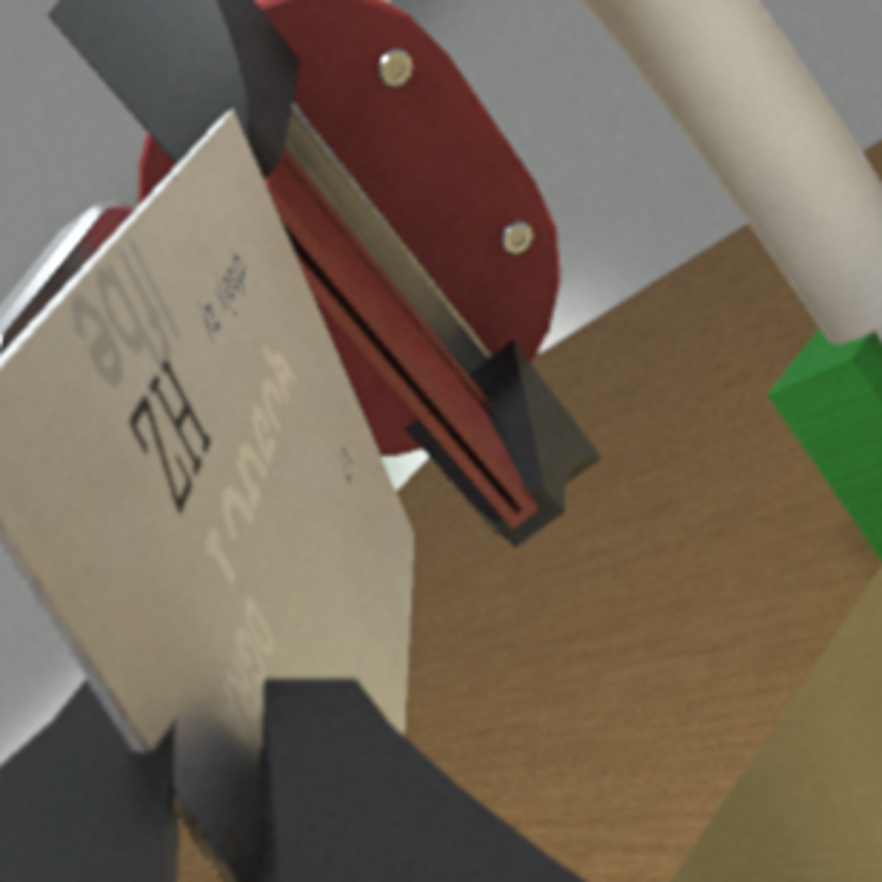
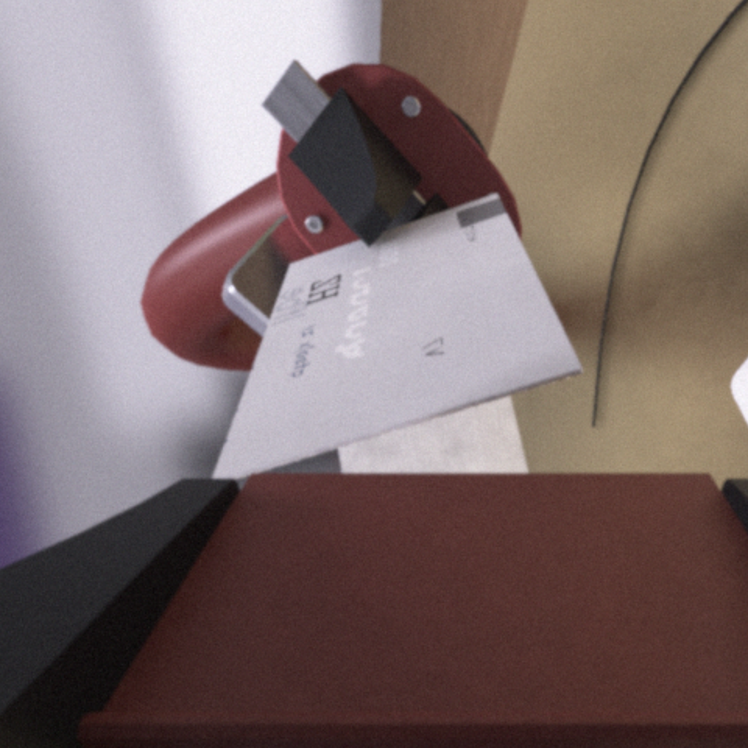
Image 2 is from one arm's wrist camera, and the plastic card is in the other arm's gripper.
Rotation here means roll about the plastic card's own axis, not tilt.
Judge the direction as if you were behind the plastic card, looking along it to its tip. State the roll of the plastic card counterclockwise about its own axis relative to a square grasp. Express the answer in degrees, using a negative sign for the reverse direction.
+28
